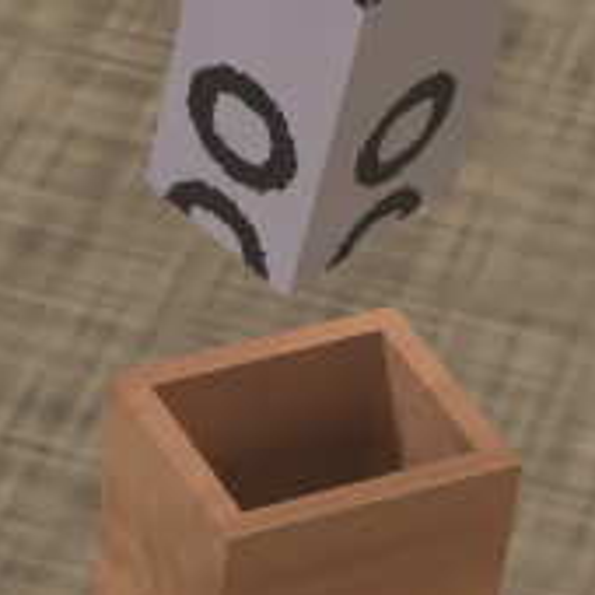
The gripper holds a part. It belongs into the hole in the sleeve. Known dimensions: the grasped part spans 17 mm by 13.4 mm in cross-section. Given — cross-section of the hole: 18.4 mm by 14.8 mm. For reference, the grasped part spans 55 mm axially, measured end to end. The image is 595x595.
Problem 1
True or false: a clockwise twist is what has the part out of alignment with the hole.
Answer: False

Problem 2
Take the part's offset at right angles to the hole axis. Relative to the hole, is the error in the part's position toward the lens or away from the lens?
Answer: Away from the lens

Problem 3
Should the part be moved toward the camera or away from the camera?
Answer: toward the camera

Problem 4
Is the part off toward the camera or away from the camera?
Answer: away from the camera

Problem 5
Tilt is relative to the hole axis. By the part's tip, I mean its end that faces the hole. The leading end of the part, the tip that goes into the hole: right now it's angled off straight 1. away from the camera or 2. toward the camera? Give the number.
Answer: 1

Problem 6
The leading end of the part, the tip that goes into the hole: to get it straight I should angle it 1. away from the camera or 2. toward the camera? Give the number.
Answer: 2

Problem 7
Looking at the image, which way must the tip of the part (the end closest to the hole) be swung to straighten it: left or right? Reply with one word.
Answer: right

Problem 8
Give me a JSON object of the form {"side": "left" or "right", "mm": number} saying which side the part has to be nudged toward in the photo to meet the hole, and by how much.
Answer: {"side": "right", "mm": 3}
